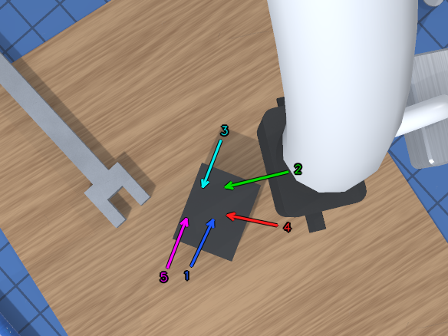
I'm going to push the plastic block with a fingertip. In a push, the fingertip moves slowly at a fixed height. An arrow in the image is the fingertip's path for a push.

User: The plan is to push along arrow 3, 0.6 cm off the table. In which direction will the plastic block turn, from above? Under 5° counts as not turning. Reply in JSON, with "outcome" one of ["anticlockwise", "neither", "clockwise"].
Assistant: {"outcome": "anticlockwise"}
